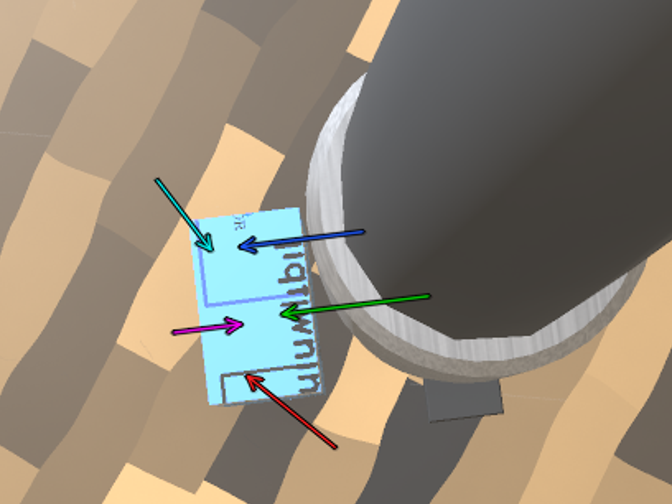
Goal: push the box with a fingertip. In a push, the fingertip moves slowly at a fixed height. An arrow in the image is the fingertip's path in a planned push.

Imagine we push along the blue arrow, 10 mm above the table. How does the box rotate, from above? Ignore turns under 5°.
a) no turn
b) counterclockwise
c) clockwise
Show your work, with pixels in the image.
The push goes from [362, 231] to [241, 246].
In the image, it goes mostly left.
The center of mass is at [261, 312]. Projected to the push's height, it's at [265, 317].
The push's line passes above the center of mass.
Pushing left, above the center of mass, turns it counterclockwise.
Answer: b
